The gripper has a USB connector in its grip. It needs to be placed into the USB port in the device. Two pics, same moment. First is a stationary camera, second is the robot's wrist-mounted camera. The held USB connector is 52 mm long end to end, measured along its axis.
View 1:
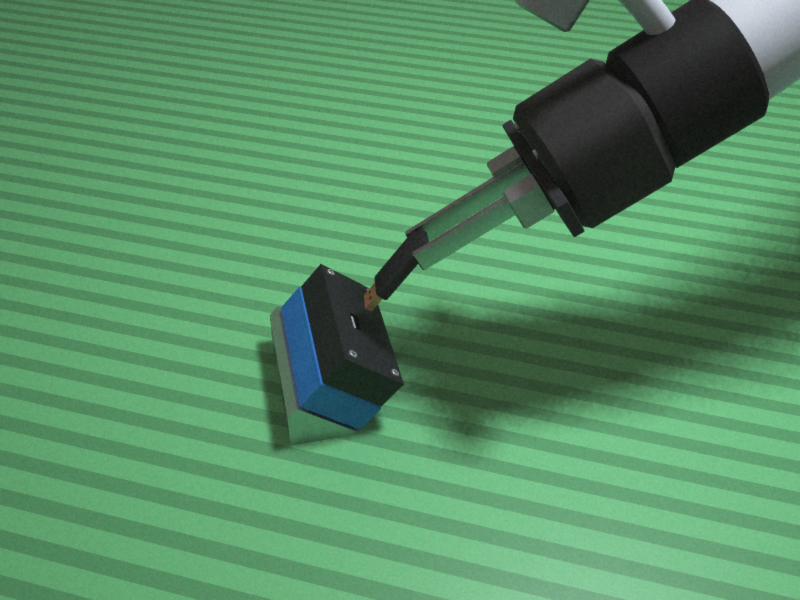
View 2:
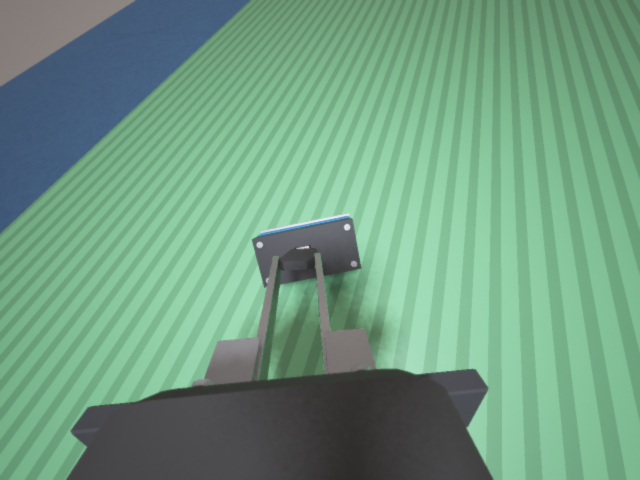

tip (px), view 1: (367,303)
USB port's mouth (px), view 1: (355,321)
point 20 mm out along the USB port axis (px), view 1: (378,297)
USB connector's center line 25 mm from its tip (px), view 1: (394,272)
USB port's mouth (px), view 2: (303,249)
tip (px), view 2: (305,251)
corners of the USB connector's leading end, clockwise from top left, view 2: (296,248), (313,247), (313,253), (297,254)
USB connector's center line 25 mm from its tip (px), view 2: (301,256)
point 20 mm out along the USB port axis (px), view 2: (300,254)
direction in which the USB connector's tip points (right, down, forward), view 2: [0.03, -0.12, 0.99]
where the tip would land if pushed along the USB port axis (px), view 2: (306,248)
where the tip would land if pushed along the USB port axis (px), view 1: (354,318)
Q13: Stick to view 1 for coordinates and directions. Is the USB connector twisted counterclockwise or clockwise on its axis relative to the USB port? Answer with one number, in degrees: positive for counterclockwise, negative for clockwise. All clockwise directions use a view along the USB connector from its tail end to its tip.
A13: -8
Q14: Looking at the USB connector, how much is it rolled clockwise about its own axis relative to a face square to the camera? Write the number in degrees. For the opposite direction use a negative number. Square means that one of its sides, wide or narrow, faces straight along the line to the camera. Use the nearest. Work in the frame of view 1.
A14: -26
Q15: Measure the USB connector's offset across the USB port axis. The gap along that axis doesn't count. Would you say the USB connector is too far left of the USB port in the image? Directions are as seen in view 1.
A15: Yes
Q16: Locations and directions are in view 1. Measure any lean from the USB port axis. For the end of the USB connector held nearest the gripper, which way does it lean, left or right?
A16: left
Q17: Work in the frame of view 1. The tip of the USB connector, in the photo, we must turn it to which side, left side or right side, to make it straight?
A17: left
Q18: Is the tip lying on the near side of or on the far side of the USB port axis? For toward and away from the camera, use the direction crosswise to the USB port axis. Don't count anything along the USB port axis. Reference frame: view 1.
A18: far side
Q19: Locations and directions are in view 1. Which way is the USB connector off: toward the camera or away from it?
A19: Away from the camera, 2 mm.
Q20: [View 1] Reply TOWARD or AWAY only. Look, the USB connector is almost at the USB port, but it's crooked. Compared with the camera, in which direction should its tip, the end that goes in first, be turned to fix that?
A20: TOWARD
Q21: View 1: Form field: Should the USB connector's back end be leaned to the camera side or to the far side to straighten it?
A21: The back end should be leaned 3° to the far side.
